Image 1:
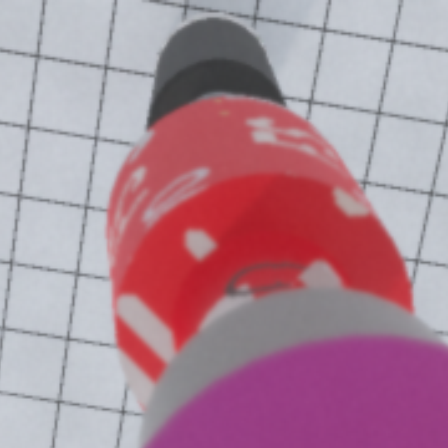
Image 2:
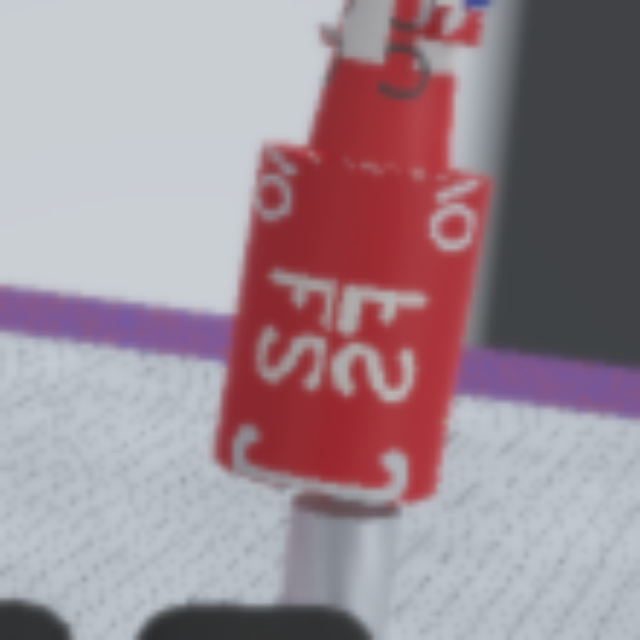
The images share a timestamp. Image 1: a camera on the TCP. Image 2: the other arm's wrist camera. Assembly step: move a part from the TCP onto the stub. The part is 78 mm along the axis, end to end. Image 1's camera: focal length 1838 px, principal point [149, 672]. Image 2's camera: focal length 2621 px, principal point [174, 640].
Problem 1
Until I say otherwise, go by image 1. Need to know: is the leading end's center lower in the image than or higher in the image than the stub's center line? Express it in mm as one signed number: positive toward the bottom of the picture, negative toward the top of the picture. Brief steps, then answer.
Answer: Leading end at [230, 224], stub at [229, 246]
Gap along the axis ≈ 1.9 mm
Pushed straight on, it lands at [230, 219]
Its miss has a component of 27.1 px toward the top of the picture
Scale that way ≈ 14.93 px/mm
Offset = 27.1 / 14.93 = 1.8 mm
So: -1.8
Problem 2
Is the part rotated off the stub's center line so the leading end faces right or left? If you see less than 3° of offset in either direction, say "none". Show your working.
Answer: Leading end at [230, 224]
30 mm back along its center line: [277, 363]
If it were straight, that would be at [241, 326]
The difference has a component of 37.4 px right
At about 19.28 px/mm, that's 37.4 / 19.28 = 1.9 mm
Its rear end leans asin(1.9 / 30) = 4° that way, so its leading end points left
So: Left
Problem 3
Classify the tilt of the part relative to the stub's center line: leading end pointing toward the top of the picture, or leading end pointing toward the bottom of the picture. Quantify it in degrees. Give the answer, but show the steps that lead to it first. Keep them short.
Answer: Leading end at [230, 224]
30 mm back along its center line: [277, 363]
If it were straight, that would be at [241, 326]
The difference has a component of 37.3 px toward the bottom of the picture
At about 19.04 px/mm, that's 37.3 / 19.04 = 2.0 mm
Its rear end leans asin(2.0 / 30) = 4° that way, so its leading end points toward the top of the picture
So: 4° up
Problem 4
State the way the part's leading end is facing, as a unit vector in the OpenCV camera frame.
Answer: [-0.04, -0.46, 0.89]
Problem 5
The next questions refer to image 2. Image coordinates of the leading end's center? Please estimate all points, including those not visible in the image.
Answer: [323, 476]
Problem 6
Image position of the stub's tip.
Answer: [345, 504]
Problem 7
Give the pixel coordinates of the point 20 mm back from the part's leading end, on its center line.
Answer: [369, 204]
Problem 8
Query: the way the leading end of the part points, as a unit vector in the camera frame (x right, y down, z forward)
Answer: [-0.15, 0.96, 0.24]
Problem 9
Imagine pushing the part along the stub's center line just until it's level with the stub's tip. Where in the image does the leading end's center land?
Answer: [320, 502]
